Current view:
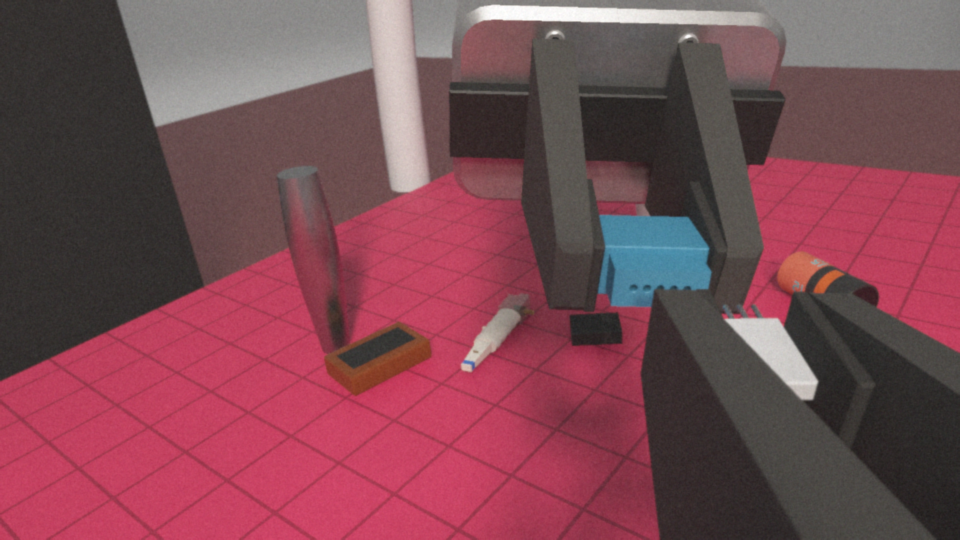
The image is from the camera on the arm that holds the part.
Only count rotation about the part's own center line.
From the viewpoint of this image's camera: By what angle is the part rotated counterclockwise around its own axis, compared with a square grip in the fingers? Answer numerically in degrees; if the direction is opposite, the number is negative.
2.5
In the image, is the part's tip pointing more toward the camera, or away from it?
away
